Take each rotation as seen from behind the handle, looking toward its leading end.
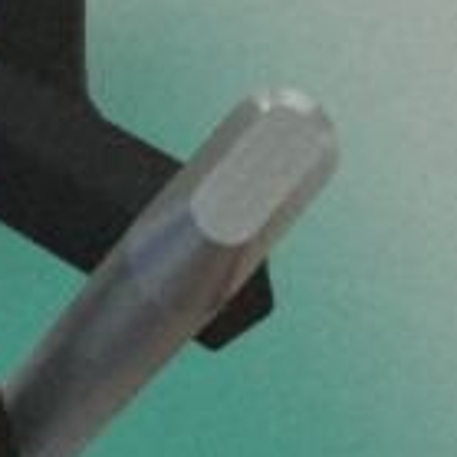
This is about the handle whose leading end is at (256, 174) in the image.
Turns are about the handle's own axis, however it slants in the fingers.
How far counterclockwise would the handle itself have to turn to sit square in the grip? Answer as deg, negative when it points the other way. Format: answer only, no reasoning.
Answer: 13.9

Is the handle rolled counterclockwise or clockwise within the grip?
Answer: clockwise
